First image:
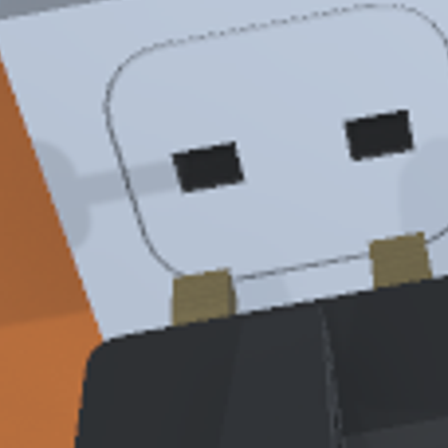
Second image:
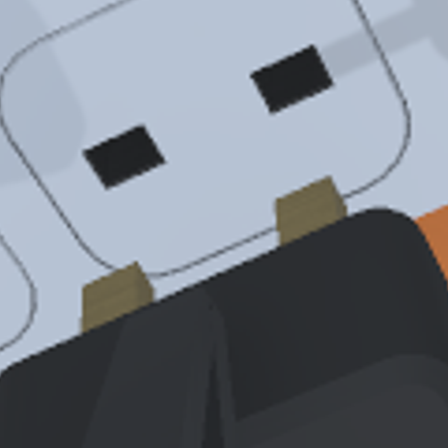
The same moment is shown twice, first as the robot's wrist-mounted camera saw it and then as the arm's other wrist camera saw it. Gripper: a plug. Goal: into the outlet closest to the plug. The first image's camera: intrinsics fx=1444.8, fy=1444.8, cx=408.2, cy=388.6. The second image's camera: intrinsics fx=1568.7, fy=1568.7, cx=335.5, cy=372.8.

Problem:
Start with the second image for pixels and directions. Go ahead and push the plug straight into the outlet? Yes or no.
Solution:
Yes. It's lined up and straight, so guide it straight in.
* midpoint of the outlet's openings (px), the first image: (293, 151)
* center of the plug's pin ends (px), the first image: (301, 267)
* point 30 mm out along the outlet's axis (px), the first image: (302, 282)
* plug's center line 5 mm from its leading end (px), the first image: (303, 292)
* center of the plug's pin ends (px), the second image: (213, 243)
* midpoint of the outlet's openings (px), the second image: (207, 119)
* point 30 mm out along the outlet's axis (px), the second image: (214, 261)
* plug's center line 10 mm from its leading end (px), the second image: (216, 298)
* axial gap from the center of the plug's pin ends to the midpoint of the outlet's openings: 27 mm
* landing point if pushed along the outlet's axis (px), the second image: (207, 118)
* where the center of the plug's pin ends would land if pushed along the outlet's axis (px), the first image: (293, 152)
